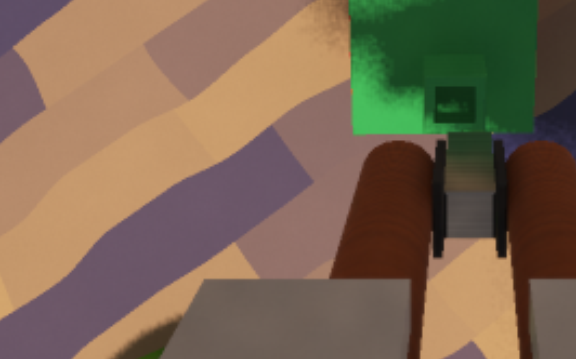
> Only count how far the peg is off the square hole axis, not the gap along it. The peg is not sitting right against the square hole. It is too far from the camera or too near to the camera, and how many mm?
Too near to the camera, by 1.6 mm.

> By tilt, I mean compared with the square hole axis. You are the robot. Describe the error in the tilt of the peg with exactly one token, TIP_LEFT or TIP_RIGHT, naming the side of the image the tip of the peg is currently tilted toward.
TIP_RIGHT

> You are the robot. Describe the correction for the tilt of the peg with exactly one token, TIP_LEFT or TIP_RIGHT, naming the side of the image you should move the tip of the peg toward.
TIP_LEFT

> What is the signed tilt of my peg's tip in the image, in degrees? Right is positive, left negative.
2°

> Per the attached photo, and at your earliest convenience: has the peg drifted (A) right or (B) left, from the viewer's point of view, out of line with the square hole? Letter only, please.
A

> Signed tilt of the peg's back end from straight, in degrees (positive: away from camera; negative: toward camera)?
-6°

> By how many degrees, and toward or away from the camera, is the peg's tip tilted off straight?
6 degrees, away from the camera.
